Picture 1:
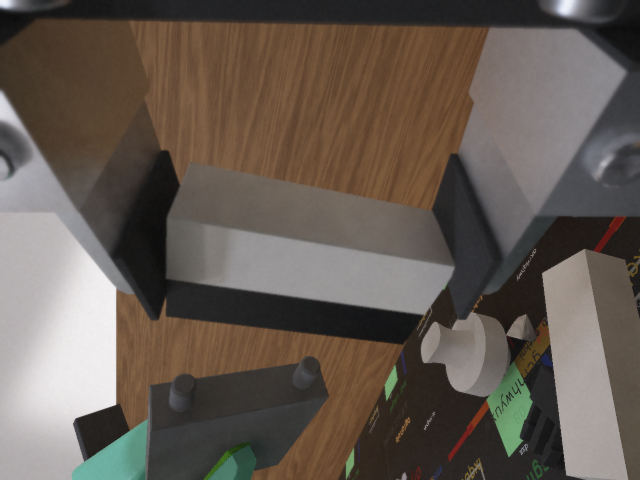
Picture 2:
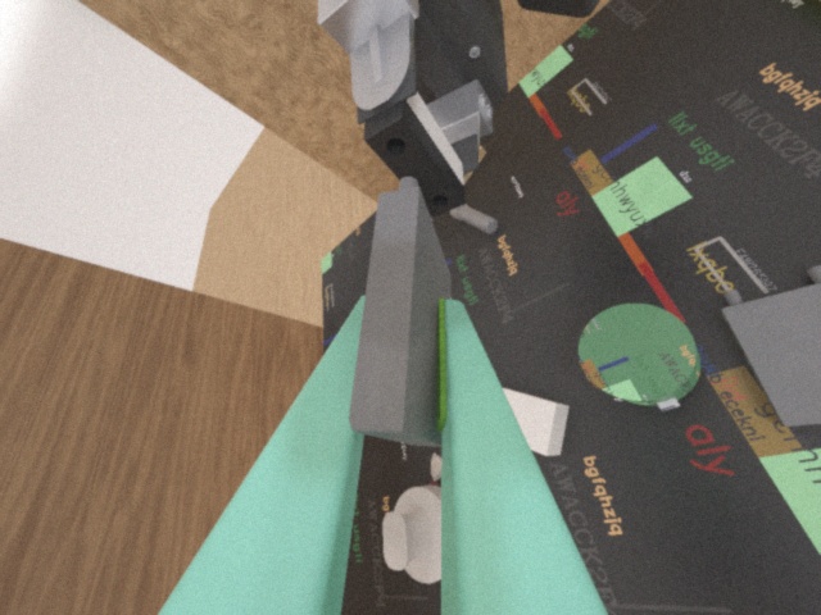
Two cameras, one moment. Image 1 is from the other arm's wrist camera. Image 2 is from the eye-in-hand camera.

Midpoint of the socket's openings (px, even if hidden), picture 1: (292, 301)
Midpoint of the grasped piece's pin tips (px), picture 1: (252, 373)
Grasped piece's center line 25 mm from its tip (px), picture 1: (235, 415)
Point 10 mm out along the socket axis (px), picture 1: (282, 329)
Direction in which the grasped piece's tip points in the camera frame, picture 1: [0.31, -0.70, -0.64]
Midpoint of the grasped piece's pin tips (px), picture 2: (422, 218)
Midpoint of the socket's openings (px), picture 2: (420, 176)
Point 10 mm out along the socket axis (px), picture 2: (420, 196)
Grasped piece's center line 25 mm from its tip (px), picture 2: (418, 284)
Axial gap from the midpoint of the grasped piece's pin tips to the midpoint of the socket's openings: 24.2 mm
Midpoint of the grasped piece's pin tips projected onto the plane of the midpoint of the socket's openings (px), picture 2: (421, 164)
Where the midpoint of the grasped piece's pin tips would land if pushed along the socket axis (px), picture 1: (270, 311)
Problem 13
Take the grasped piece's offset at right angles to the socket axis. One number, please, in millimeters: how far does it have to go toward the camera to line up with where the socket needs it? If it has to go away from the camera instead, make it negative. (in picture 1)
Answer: -4.2 mm
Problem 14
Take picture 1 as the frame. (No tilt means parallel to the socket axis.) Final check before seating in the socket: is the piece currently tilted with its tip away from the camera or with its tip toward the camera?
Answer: It is tilted with its tip 2° toward the camera.
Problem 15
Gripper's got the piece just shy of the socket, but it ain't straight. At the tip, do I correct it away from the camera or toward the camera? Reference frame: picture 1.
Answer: Away
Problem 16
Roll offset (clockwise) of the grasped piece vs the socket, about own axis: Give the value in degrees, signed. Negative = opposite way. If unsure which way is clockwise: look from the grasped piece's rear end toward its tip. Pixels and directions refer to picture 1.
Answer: 16
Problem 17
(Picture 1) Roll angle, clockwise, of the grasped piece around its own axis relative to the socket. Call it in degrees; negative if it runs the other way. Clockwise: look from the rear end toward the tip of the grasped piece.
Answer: 16
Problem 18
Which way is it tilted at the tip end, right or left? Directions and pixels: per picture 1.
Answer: right
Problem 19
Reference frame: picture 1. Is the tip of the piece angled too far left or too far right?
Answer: Too far right
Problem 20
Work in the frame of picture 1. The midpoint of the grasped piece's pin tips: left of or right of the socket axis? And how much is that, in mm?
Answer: 3.6 mm left
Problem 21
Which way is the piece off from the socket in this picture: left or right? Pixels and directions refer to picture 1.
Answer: left
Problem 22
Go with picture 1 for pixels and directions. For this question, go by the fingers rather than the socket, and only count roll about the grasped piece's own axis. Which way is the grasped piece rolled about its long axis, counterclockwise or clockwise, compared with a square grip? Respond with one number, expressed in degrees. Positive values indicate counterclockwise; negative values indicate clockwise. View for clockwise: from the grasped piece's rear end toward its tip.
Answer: 18
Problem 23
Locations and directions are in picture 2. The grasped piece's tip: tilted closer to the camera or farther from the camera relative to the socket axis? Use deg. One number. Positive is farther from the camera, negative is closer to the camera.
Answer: 1
